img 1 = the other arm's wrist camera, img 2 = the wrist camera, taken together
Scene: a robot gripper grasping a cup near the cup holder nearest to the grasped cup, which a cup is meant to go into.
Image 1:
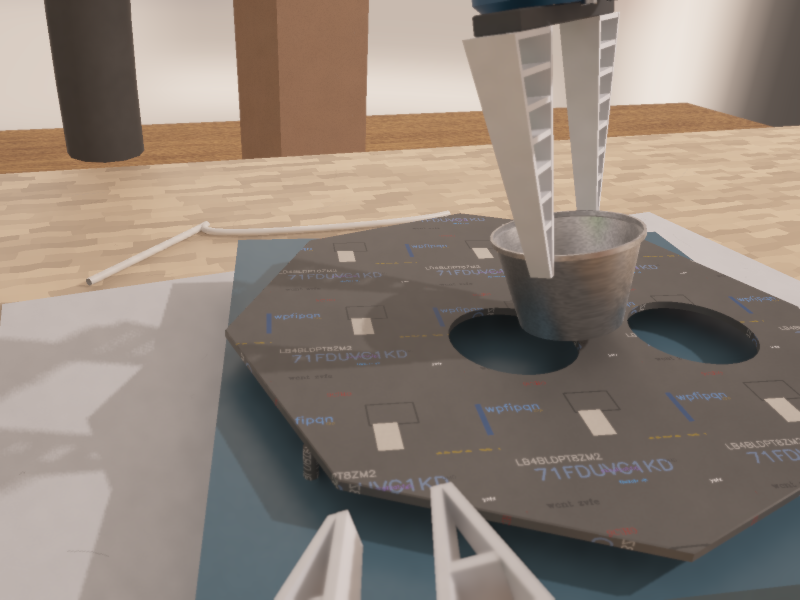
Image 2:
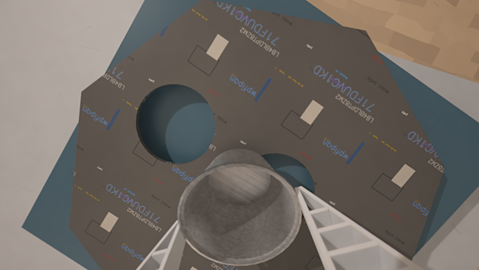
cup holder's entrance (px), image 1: x=513, y=338
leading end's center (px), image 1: x=570, y=319
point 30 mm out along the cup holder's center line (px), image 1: x=522, y=270
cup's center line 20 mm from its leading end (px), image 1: x=568, y=272
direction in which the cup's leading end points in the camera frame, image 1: [0.14, 0.93, 0.35]
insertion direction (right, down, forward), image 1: [-0.04, 0.89, 0.45]
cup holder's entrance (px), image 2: x=274, y=192
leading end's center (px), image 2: x=239, y=178
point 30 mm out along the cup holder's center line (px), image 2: x=279, y=214
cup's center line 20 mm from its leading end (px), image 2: x=239, y=197
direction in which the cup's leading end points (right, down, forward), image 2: [0.00, -0.34, 0.94]
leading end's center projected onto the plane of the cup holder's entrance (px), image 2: x=240, y=175
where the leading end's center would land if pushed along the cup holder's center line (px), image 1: x=568, y=331
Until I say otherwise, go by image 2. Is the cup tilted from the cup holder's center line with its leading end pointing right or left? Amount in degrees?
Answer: 3° left
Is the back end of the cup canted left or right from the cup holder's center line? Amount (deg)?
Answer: 3° right
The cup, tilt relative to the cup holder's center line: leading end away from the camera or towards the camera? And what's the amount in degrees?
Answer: 11° towards
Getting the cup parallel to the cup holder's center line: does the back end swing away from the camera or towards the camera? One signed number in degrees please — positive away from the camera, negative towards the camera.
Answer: -11
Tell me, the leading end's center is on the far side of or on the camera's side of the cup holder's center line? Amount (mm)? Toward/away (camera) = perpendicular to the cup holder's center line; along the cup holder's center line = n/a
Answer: 12.0 mm to the camera's side
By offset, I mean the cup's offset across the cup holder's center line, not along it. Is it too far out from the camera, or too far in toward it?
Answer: Too far in toward the camera, 12.0 mm.
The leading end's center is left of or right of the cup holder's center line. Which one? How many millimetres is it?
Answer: 21.9 mm left
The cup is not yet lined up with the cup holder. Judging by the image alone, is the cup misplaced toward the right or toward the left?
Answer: Toward the left
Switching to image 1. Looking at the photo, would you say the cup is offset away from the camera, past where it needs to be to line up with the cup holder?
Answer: Yes
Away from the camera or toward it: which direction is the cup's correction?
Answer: Toward the camera.
